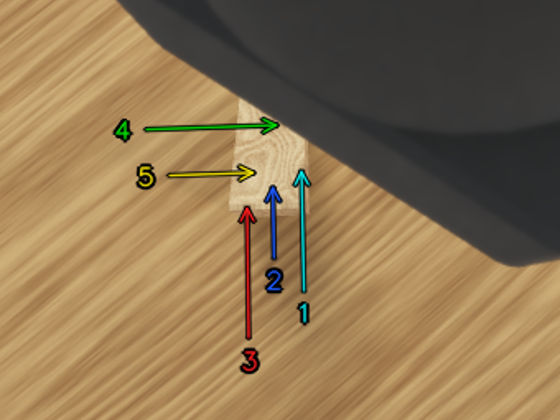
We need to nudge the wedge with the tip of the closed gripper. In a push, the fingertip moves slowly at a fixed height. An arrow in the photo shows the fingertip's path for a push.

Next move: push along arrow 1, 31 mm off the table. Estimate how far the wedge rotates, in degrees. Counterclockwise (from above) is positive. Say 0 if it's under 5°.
33
